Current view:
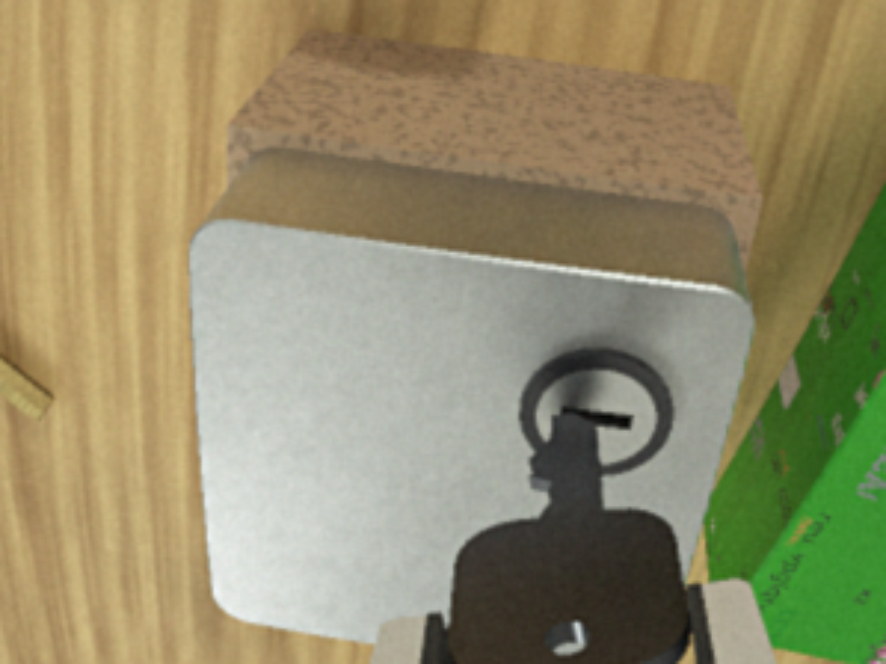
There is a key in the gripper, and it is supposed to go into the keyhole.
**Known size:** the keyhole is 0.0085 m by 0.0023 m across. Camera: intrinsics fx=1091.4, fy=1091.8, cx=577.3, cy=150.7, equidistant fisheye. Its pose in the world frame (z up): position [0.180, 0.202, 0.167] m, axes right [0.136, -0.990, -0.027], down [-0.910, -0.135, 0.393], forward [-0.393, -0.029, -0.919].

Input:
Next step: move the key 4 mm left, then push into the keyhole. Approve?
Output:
No. That move goes the wrong way. Swing the key's rear end 3.1° left and 2.4° away from the camera, pivoting on its tip. Twist it 15.7° clockwise, as seen from its rear end. Shift the key 4 mm right. Then slide it straight in.
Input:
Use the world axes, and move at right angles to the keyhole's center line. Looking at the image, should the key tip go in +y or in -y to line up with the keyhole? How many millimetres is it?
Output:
4 mm -y
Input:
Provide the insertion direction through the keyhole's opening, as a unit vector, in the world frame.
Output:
[0.00, 0.00, -1.00]
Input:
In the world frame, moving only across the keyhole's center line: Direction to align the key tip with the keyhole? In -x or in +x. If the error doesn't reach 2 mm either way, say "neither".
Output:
neither
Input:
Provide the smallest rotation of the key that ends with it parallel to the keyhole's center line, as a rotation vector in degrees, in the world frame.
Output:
[-3, -3, 0]
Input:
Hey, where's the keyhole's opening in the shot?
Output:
[596, 418]
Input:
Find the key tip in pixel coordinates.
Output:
[562, 420]
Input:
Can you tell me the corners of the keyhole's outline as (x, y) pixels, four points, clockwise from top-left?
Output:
[561, 405], [633, 414], [630, 430], [558, 421]
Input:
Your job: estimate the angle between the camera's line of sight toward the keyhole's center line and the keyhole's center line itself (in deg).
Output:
37.2
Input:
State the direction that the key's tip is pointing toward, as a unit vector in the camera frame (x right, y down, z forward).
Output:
[-0.03, -0.36, 0.93]
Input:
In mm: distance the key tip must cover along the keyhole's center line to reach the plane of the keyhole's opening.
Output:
1 mm
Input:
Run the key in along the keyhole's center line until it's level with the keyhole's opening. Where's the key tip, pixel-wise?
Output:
[562, 414]
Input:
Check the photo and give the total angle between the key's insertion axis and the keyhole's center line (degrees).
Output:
3.9
